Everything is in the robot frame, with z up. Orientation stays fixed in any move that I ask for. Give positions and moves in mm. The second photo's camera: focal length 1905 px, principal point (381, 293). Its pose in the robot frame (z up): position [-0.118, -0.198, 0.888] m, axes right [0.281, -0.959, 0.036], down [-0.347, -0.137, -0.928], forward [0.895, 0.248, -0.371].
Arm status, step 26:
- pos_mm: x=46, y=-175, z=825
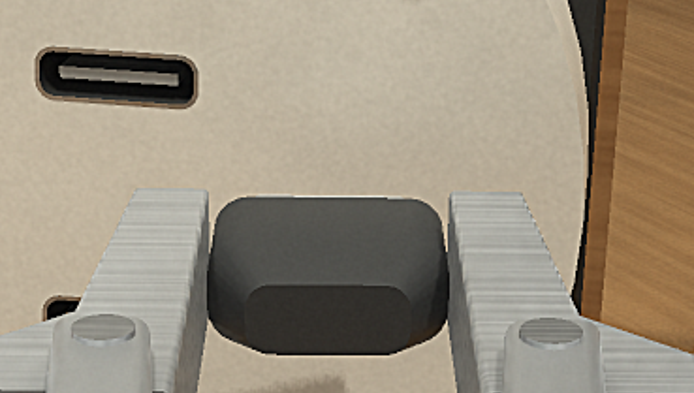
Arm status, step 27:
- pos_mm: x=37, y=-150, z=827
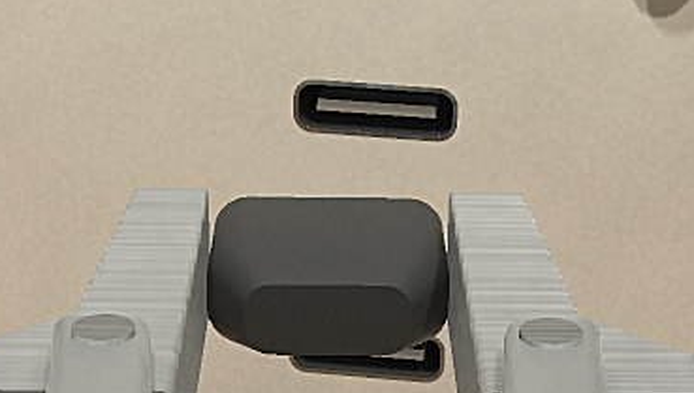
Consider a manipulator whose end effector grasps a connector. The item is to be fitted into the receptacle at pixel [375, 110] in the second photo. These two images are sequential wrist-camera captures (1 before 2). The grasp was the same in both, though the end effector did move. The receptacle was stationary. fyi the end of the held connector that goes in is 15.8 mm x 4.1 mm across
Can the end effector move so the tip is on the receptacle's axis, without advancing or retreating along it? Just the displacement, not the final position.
x=0, y=-2, z=6
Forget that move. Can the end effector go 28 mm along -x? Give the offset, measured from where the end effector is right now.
x=-28, y=0, z=0
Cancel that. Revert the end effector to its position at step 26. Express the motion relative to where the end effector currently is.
x=9, y=-25, z=-2
